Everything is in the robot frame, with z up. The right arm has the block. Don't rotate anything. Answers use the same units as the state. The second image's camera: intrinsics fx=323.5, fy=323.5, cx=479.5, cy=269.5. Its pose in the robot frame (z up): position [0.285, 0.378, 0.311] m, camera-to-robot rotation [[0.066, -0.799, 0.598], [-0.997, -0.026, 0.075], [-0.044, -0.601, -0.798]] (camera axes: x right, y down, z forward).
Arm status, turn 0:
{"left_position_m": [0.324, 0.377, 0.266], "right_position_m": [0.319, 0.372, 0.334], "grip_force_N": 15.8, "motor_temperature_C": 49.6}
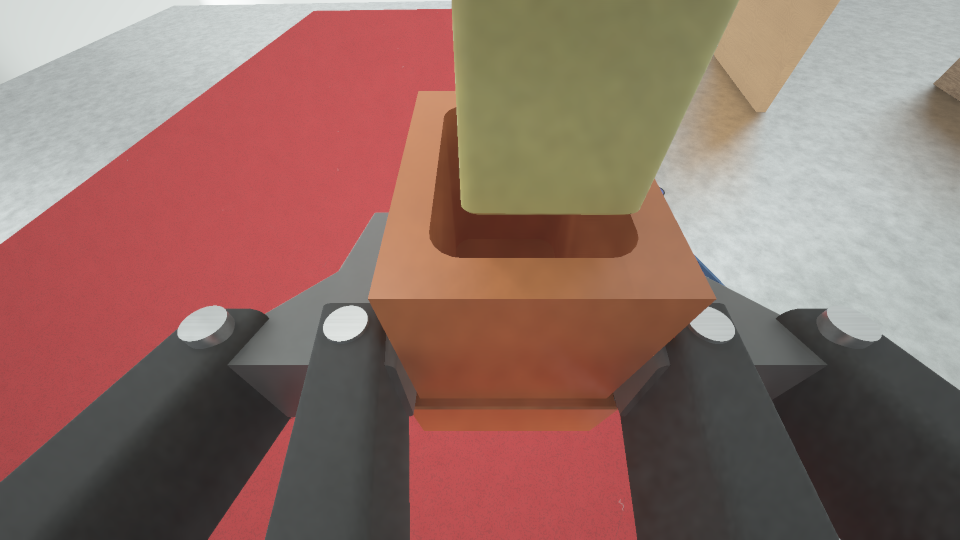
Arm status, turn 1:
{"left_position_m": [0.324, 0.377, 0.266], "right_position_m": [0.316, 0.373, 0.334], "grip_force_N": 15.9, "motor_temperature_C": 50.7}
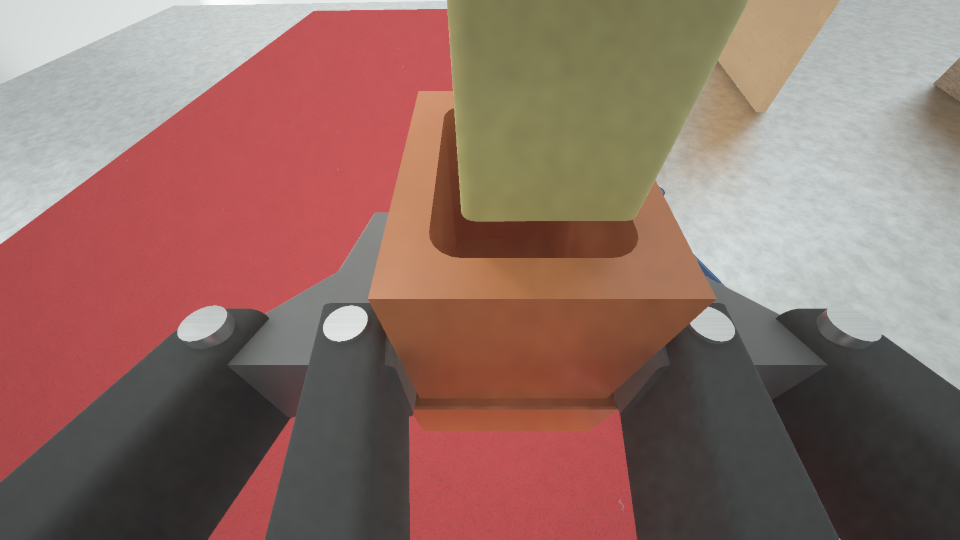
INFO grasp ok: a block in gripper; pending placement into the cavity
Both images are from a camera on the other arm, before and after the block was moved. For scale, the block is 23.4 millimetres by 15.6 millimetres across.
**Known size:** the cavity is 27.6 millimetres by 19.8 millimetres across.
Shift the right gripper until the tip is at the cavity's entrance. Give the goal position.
[0.316, 0.374, 0.332]

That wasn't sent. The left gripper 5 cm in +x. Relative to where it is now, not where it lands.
[0.050, 0.000, 0.000]
